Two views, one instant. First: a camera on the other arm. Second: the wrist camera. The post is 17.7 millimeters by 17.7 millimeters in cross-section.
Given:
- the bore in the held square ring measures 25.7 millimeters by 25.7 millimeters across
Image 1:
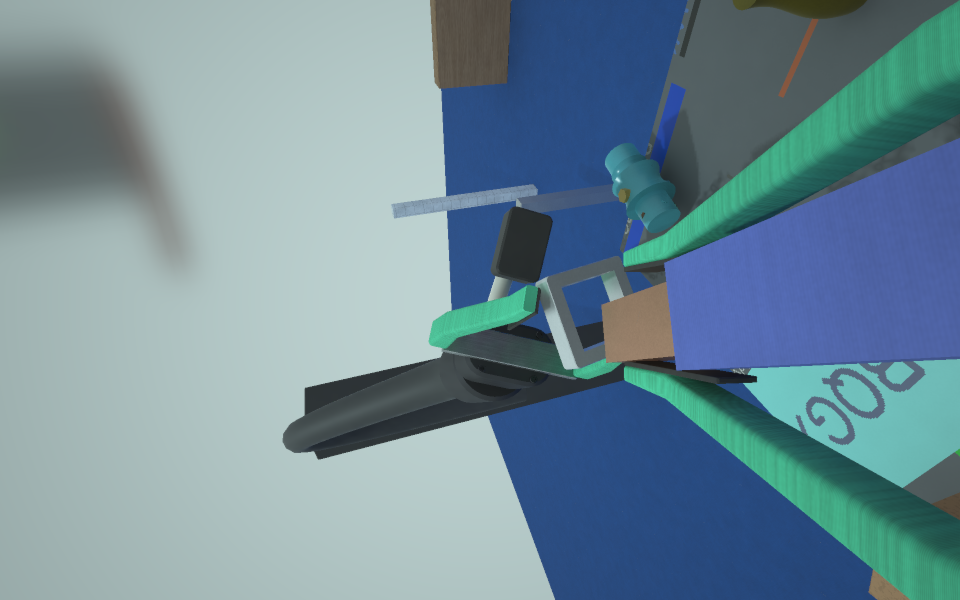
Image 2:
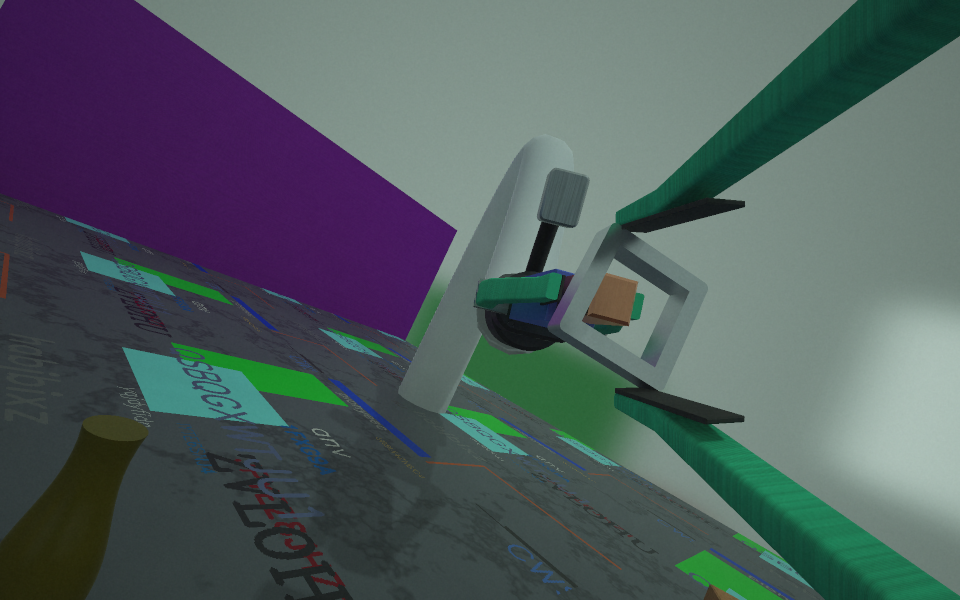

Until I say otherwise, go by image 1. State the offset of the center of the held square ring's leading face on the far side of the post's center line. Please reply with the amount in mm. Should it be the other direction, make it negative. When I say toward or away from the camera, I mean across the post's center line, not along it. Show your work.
Image 1: leading end at (599, 309), post at (627, 333)
Image 2: leading end at (620, 308), post at (614, 298)
Let g be the gap along the axis, d the offset away from image 1's camera, and s the offset downward in image 1
s ≈ -10.5 mm
In image 1 it looks 7.7 mm out along the axis: 0.54 g - 0.84 d - 0.06 s = 7.7
In image 2 it looks 3.4 mm across the axis (down is positive): 0.86 d + 0.51 s = 3.4
Solving: g = 28.9 mm, d = 10.2 mm
Answer: +10.2
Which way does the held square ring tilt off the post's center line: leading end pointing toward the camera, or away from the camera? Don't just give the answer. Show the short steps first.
Leading end at (599, 309)
10 mm back along its center line: (585, 313)
If it were straight, that would be at (587, 313)
The difference has a component of 2.2 px toward the camera
At about 2.22 px/mm, that's 2.2 / 2.22 = 1.0 mm
Its rear end leans asin(1.0 / 10) = 6° that way, so its leading end points away from the camera
Answer: Away
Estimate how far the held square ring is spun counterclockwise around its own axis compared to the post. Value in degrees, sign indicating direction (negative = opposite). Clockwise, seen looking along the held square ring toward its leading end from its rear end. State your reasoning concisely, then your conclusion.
Across its leading end, its midline runs from (583, 265) to (615, 354)
Matched to the post, that would run from (595, 264) to (603, 356)
So it's rolled about 18° clockwise
Answer: -18
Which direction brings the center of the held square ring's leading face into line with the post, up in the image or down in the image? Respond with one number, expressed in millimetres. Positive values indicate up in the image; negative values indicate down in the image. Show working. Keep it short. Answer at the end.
Leading end at (599, 309), post at (627, 333)
Gap along the axis ≈ 29.1 mm
Pushed straight on, it lands at (644, 294)
Its miss has a component of 33.5 px up in the image
Scale that way ≈ 3.18 px/mm
Offset = 33.5 / 3.18 = 10.5 mm
Answer: -10.5
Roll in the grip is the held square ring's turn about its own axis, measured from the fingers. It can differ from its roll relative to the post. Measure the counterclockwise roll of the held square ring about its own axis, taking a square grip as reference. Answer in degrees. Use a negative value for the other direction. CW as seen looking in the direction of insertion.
-31
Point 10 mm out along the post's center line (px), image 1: (610, 337)
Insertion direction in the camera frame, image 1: [0.23, -0.19, -0.95]
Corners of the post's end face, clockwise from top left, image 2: (600, 274), (636, 283), (628, 322), (592, 313)
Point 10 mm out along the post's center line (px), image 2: (628, 297)
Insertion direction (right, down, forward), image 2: [-0.20, 0.03, 0.98]
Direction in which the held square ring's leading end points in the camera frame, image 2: [-0.23, 0.12, 0.97]
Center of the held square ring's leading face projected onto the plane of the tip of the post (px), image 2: (580, 309)
